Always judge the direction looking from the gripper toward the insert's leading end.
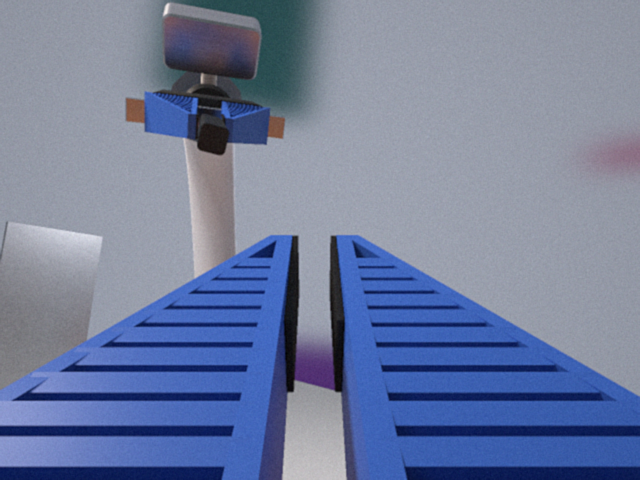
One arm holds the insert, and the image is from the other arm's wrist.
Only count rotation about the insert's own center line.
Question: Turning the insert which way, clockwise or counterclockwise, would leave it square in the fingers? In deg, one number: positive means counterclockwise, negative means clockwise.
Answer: -9
